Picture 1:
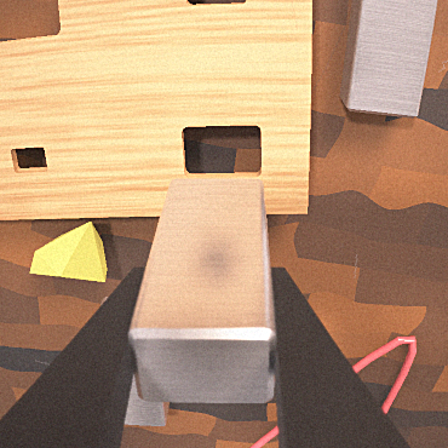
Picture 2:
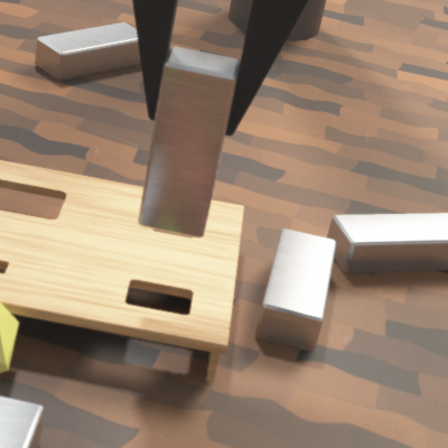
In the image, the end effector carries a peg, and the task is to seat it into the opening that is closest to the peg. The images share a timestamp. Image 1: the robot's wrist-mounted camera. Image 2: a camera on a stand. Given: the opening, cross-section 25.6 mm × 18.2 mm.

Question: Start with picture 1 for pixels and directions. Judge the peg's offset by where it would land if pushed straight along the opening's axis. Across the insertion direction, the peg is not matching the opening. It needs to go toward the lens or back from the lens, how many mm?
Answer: Toward the lens, 2.0 mm.

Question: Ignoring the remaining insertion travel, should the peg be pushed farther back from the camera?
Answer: No.

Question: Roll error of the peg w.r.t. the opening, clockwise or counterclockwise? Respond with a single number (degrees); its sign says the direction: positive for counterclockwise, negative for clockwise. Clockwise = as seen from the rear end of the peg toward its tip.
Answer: -1

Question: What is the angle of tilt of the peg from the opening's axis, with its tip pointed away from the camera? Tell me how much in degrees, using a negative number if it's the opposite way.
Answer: +1
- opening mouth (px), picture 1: (222,152)
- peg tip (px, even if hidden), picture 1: (217,206)
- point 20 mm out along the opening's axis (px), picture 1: (219,177)
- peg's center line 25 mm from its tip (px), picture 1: (212,254)
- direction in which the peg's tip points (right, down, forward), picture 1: [0.00, -0.49, 0.87]
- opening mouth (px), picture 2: (159,296)
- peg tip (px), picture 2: (172,222)
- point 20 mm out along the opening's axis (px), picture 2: (167,253)
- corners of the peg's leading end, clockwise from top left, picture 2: (146,206), (204,218), (200,238), (139,226)
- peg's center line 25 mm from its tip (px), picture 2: (183,162)
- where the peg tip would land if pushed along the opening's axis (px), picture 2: (158,299)
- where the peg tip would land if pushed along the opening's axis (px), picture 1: (222,158)

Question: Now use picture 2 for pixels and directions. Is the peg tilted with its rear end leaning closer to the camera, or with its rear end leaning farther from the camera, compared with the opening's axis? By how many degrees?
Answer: 1° farther

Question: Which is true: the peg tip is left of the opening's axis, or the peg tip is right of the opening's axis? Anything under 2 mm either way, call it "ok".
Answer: ok
